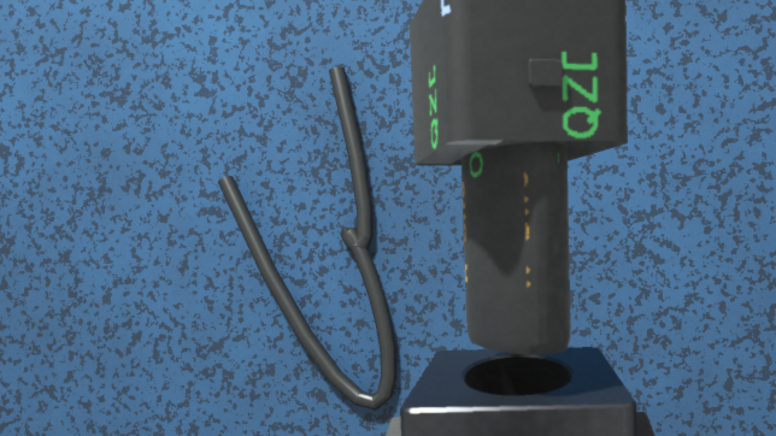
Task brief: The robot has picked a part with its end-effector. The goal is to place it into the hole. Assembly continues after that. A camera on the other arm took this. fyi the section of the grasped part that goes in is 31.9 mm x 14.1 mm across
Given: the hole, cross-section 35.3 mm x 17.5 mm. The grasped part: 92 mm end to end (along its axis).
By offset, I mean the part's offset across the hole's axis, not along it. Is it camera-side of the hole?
Yes.
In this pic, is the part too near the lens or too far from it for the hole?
Too near
